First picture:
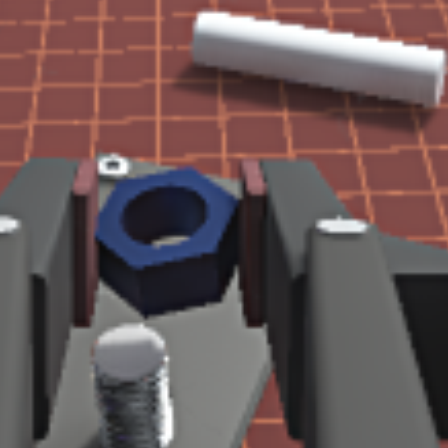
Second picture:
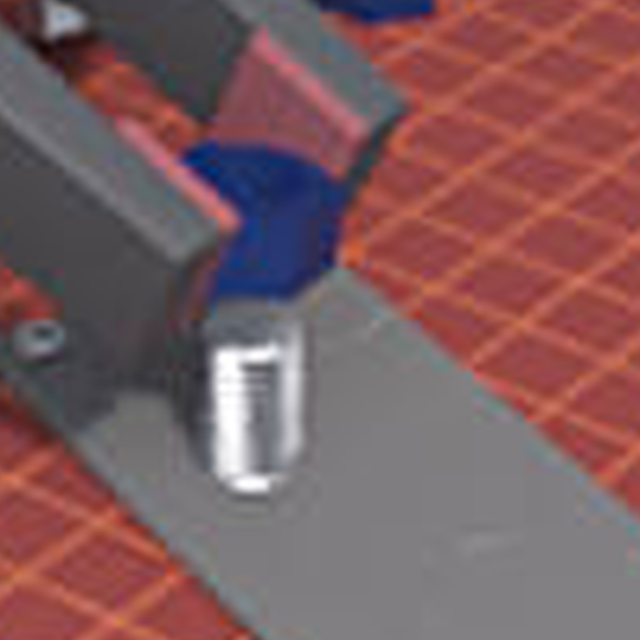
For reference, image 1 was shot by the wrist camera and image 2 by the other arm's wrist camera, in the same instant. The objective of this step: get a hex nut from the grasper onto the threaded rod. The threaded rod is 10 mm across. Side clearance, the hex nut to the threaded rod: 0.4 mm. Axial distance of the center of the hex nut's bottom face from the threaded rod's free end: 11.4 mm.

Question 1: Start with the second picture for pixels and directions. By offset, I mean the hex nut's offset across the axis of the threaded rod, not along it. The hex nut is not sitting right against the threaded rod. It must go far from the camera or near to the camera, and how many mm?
Far from the camera, by 6.8 mm.
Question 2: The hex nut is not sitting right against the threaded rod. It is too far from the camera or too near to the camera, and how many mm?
Too near to the camera, by 6.8 mm.
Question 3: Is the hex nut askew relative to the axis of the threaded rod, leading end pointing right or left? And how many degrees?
3° left
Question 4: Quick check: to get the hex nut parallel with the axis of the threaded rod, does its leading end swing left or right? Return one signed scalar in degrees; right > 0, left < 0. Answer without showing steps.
+3
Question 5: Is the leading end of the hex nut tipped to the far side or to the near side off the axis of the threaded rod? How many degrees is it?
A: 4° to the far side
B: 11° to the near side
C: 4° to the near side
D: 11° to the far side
C
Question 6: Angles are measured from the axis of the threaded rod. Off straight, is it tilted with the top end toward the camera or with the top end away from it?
Top away
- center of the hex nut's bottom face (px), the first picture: (173, 266)
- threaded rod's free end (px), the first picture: (129, 351)
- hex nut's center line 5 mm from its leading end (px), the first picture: (167, 236)
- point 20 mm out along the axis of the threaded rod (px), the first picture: (118, 232)
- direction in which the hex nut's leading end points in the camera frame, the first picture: [0.13, 0.80, 0.58]
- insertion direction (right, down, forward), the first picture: [0.04, 0.81, 0.58]
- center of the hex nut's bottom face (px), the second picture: (241, 262)
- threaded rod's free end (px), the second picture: (251, 327)
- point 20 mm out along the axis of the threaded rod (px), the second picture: (257, 146)
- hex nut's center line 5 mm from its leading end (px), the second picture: (245, 214)
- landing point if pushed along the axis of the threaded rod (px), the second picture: (238, 363)
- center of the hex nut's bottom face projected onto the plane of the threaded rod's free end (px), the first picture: (177, 331)
